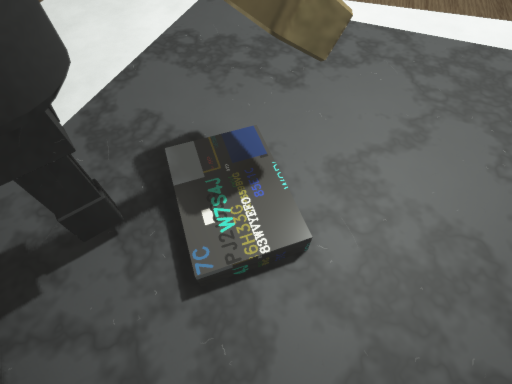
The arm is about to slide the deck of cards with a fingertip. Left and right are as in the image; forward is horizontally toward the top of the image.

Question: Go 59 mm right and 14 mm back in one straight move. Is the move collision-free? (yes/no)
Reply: no
